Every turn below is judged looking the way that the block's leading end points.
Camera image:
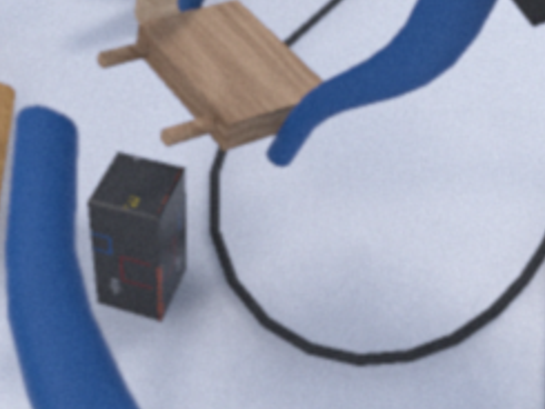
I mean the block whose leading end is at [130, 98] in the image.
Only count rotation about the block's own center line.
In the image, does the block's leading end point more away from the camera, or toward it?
toward

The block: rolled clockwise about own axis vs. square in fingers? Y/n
yes
